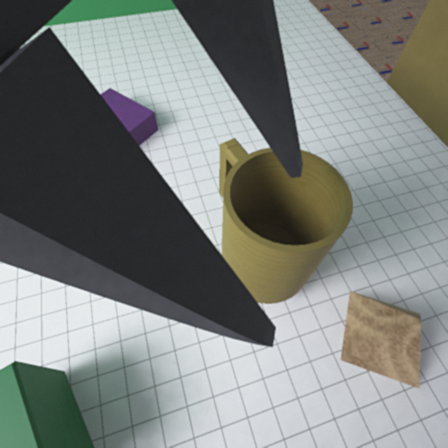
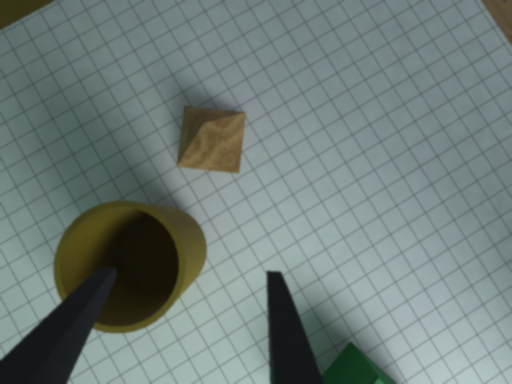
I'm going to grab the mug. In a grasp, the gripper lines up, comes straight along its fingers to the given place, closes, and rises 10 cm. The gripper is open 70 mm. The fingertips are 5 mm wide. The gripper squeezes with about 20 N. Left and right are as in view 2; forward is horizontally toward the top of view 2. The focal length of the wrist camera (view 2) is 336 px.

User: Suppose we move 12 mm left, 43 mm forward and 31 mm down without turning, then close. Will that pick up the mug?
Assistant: No.

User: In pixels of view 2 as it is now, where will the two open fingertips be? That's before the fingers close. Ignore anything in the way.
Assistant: [119, 185] and [242, 188]

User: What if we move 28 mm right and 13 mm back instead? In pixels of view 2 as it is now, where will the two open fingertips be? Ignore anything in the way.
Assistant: [176, 300] and [326, 303]

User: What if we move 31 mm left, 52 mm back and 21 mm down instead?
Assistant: [69, 366] and [205, 369]

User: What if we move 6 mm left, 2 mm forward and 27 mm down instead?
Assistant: [124, 259] and [252, 262]

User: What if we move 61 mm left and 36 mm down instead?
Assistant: [32, 261] and [156, 264]

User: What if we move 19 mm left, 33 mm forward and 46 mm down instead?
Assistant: [116, 204] and [231, 206]

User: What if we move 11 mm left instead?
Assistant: [91, 271] and [242, 274]

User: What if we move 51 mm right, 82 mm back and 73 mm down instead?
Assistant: [233, 378] and [338, 380]

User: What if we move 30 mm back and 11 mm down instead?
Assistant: [123, 329] and [265, 332]
